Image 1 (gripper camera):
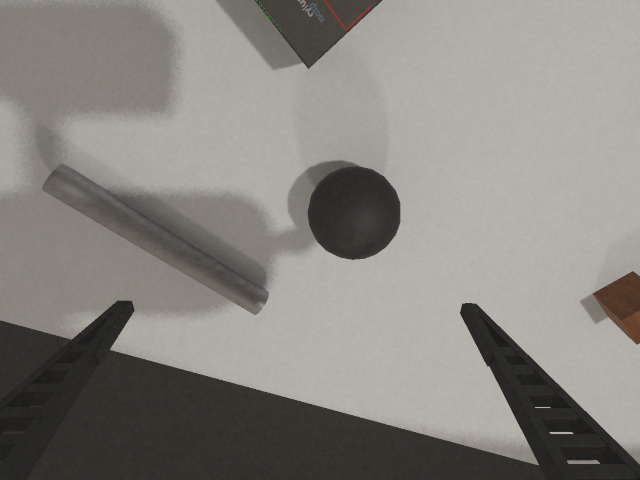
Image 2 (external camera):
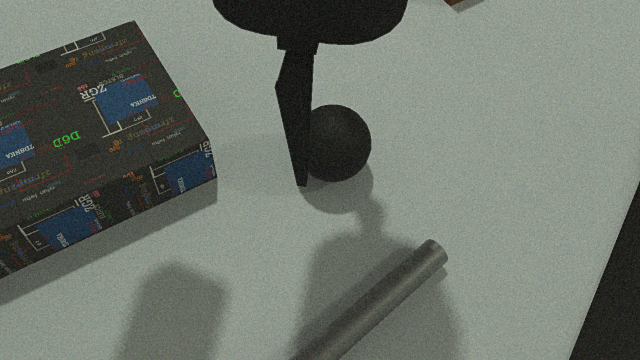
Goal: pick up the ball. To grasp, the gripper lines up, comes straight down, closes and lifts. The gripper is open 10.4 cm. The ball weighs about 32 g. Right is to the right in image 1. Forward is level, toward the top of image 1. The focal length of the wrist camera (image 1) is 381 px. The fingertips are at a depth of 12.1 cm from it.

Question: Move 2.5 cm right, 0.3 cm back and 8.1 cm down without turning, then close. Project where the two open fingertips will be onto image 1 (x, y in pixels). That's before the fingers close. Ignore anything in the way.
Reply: (250, 208) and (454, 211)

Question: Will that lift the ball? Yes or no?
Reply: Yes

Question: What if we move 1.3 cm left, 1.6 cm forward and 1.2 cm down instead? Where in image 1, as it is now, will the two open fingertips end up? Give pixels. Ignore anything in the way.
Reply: (98, 243) and (418, 246)

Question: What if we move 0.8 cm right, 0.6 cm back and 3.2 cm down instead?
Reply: (191, 266) and (450, 269)
